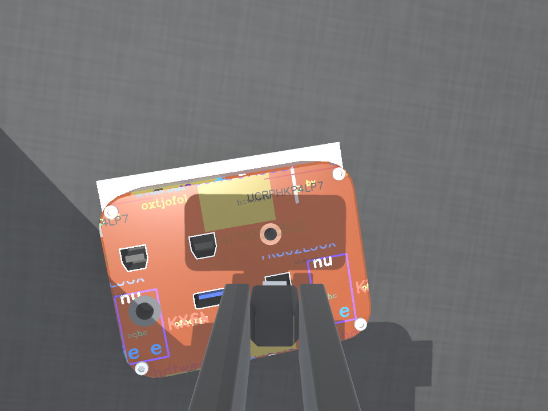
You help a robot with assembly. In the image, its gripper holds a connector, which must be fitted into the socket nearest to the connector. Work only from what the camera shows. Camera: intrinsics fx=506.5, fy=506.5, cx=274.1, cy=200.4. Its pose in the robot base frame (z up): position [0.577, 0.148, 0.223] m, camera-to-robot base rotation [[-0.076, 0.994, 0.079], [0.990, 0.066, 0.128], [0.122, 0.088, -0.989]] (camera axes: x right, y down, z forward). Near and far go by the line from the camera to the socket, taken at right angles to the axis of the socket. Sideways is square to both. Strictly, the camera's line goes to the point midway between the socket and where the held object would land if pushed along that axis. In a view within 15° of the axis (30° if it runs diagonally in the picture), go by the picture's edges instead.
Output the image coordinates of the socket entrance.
[278, 285]
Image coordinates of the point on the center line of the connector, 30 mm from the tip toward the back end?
[274, 327]
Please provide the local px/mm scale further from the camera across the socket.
2.7
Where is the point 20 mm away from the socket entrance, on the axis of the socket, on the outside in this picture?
[286, 301]
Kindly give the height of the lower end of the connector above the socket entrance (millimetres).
11 mm
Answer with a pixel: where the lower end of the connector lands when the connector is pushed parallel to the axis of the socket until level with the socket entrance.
[271, 283]
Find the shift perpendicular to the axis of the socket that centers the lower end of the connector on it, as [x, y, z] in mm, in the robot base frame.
[0.7, 2.9, 0.0]
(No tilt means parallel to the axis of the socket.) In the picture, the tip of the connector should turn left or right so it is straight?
left
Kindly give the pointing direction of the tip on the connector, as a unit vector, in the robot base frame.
[-0.09, 0.12, -0.99]
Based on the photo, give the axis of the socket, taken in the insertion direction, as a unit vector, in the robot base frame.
[0.00, 0.00, -1.00]
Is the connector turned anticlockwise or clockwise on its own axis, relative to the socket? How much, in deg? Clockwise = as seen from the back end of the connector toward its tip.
Clockwise, 9 degrees
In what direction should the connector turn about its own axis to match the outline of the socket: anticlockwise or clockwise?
Anticlockwise
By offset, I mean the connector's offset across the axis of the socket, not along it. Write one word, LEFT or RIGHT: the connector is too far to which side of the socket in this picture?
LEFT
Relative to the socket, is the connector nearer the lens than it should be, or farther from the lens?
Nearer
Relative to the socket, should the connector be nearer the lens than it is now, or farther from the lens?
Farther
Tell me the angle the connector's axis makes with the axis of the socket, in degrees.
8 degrees
